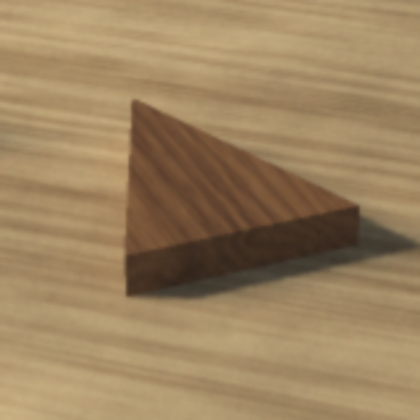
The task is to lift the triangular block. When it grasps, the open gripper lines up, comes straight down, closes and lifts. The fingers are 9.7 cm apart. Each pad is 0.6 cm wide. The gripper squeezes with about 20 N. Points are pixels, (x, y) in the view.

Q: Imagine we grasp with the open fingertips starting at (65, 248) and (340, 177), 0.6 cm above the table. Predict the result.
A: It's held firmly, and lifts cleanly.
